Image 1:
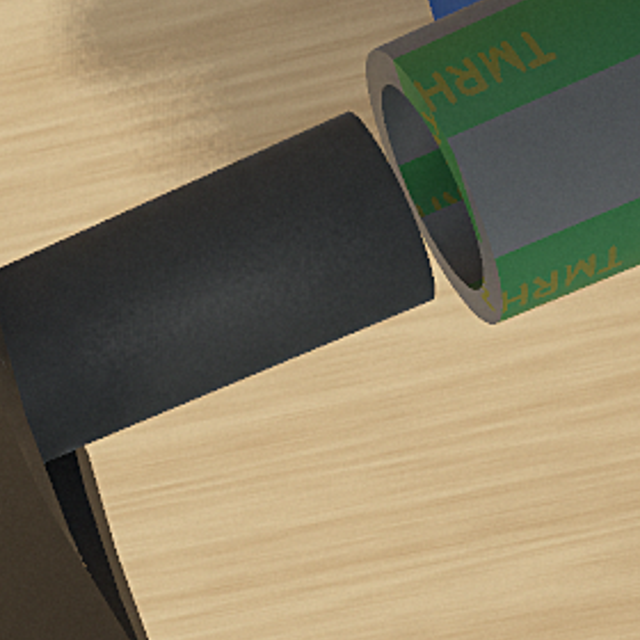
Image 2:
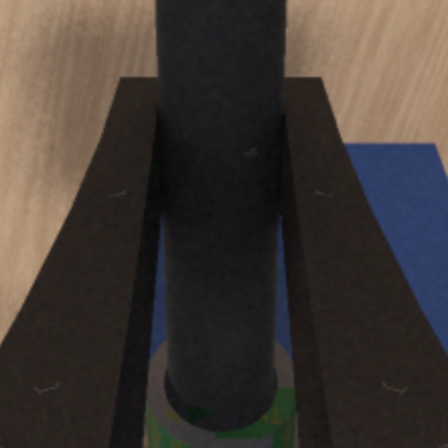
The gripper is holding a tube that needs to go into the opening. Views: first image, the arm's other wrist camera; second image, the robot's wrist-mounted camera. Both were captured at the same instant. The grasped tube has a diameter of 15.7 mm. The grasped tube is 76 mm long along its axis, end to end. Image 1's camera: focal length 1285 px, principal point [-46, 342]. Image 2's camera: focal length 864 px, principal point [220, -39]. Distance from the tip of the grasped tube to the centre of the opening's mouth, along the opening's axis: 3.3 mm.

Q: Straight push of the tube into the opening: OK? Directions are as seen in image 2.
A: Yes. It's lined up and straight, so push it straight in.
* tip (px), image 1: [388, 206]
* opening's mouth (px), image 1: [430, 187]
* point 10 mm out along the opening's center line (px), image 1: [305, 242]
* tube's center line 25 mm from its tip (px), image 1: [86, 336]
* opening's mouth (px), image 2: [220, 380]
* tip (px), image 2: [220, 364]
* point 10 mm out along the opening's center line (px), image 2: [221, 331]
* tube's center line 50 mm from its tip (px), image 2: [220, 74]
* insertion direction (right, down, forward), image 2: [0.00, 0.91, 0.42]
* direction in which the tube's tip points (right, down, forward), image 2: [0.00, 0.91, 0.42]
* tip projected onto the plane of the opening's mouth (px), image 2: [220, 380]
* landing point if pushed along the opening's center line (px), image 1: [430, 187]

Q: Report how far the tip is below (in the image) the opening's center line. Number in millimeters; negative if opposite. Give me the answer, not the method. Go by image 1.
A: 0.0
